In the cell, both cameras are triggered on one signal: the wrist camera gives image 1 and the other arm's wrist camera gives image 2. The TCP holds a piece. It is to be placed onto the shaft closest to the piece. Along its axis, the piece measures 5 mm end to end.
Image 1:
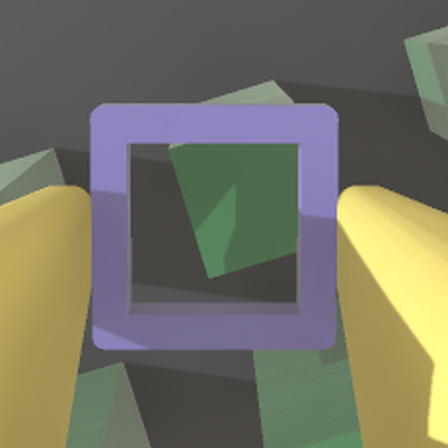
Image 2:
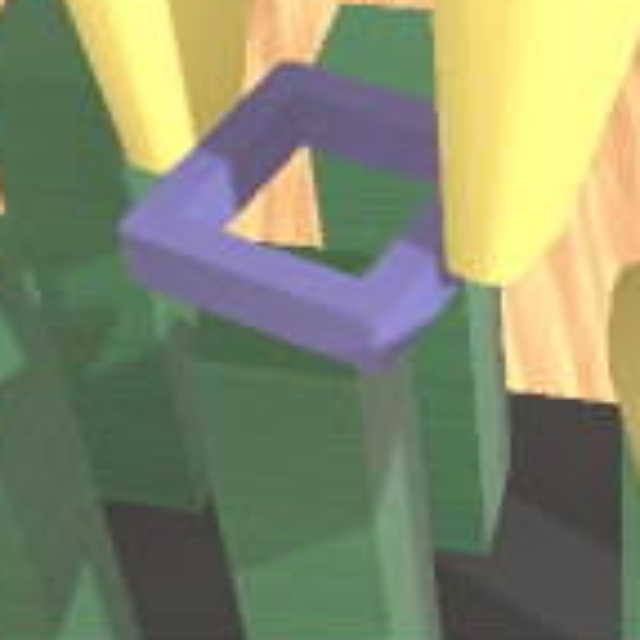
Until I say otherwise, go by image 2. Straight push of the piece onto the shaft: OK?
No. Twist the piece 17° counterclockwise, as seen from its back end. Move the piece 4 mm left and 1 mm away from the camera. Then slide it straight on.
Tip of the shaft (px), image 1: (254, 194)
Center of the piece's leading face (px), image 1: (214, 220)
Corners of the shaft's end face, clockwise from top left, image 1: (168, 149), (300, 108), (339, 239), (208, 278)
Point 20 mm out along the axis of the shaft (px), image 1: (260, 224)
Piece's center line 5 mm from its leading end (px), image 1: (214, 228)
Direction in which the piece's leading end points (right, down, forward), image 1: [0.00, -0.13, 0.99]
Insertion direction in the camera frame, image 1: [0.00, -0.13, 0.99]
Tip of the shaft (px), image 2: (291, 306)
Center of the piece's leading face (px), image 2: (334, 234)
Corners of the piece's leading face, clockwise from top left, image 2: (291, 111), (539, 187), (386, 381), (126, 282)
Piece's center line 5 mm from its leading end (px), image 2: (327, 182)
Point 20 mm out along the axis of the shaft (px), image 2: (257, 100)
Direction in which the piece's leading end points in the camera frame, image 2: [0.12, 0.73, 0.67]
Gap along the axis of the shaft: 8 mm
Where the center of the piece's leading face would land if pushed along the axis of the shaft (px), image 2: (345, 309)
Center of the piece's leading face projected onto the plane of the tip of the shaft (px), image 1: (214, 209)
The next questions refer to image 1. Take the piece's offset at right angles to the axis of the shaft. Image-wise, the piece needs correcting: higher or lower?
Higher
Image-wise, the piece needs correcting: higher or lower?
Higher
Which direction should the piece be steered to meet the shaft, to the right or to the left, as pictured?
It should be steered to the right.
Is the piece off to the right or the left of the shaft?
It's off to the left.
